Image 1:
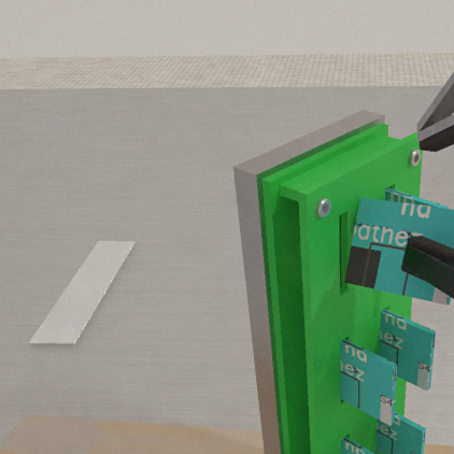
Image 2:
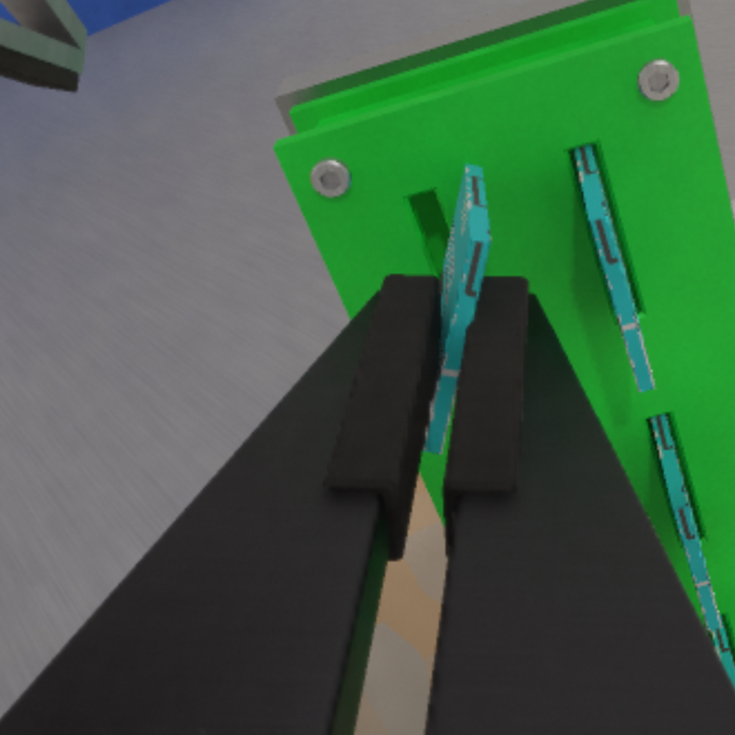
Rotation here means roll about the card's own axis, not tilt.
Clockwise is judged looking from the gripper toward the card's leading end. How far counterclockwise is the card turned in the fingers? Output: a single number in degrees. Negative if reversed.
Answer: -13
